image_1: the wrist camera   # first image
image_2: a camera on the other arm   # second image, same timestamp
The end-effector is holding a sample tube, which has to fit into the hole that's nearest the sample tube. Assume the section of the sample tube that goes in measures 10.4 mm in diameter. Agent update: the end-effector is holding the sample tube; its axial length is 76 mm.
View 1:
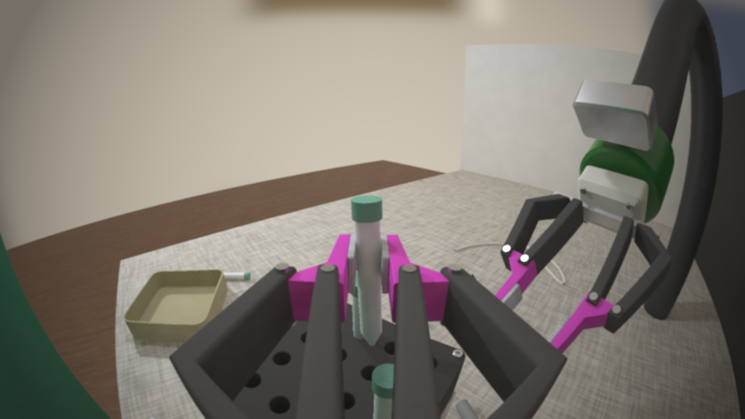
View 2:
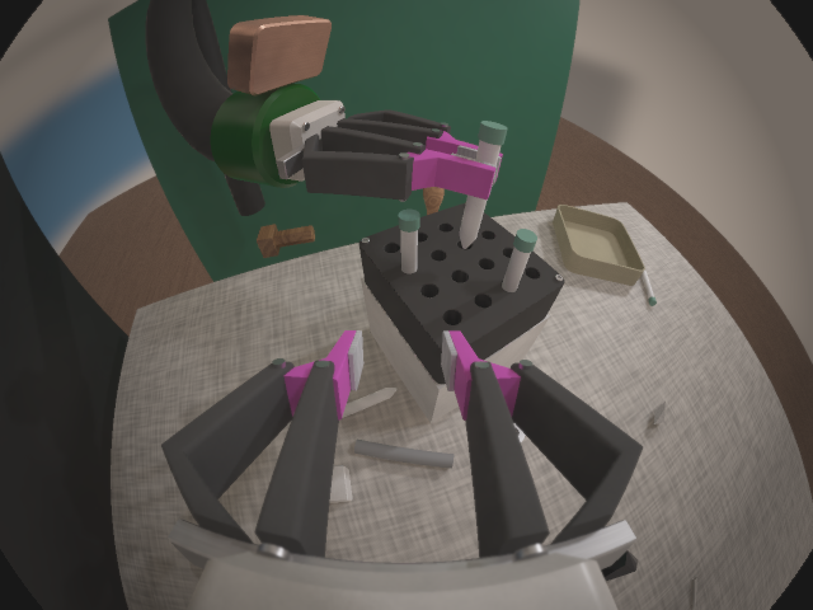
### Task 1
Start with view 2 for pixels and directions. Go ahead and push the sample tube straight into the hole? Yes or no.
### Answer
No. Tilt the sample tube's top 4° left, pivoting on its tip. Then push it straight in.

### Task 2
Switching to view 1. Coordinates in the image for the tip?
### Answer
(371, 344)

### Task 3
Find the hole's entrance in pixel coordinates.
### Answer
(371, 372)

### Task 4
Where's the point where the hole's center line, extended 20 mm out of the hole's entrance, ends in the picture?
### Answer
(371, 350)

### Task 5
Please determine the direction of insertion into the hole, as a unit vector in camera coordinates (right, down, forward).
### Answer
[-0.01, 0.94, 0.34]

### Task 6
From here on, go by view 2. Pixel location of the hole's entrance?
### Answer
(459, 276)

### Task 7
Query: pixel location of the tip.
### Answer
(464, 247)

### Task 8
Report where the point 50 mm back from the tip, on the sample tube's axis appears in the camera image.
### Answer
(483, 172)

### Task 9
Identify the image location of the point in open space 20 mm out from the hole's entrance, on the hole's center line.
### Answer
(463, 253)

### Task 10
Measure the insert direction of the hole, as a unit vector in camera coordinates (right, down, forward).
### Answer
[0.01, 0.62, 0.78]

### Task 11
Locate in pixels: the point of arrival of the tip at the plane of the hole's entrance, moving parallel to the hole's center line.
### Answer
(459, 276)

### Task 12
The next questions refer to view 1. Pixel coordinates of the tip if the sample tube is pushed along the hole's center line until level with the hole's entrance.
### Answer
(371, 372)
